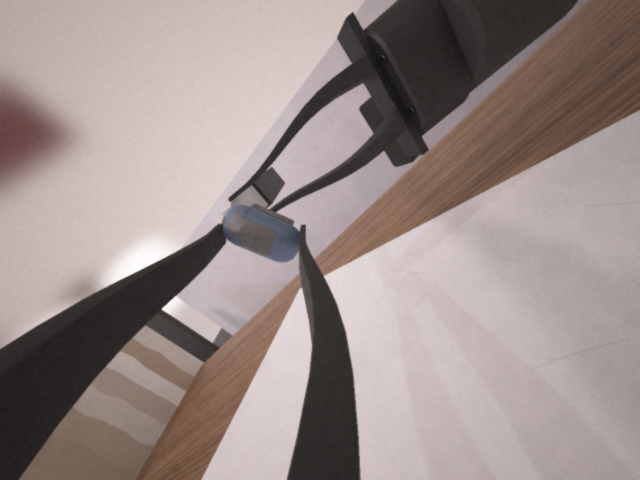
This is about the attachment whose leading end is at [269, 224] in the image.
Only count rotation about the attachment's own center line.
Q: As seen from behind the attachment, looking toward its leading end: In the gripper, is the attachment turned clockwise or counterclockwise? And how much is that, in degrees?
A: 24 deg clockwise

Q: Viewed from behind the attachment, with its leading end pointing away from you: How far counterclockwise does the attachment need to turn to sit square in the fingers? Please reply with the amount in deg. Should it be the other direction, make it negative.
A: 24

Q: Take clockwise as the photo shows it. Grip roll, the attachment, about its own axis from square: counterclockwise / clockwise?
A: clockwise
